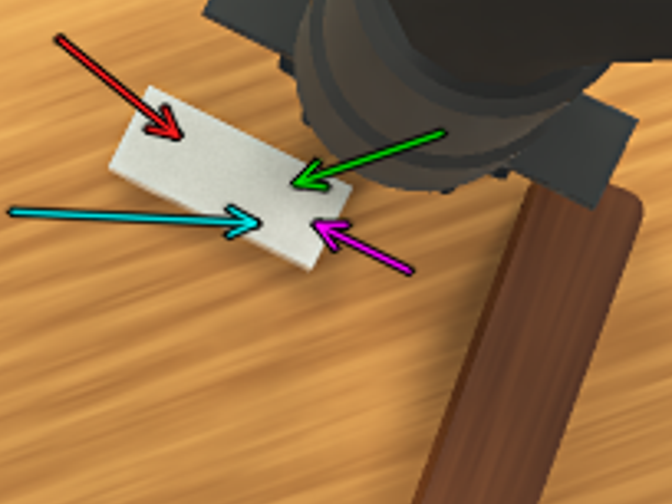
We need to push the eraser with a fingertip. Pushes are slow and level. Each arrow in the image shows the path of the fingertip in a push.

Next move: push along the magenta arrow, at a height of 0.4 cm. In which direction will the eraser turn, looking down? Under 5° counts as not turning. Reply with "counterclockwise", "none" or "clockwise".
none
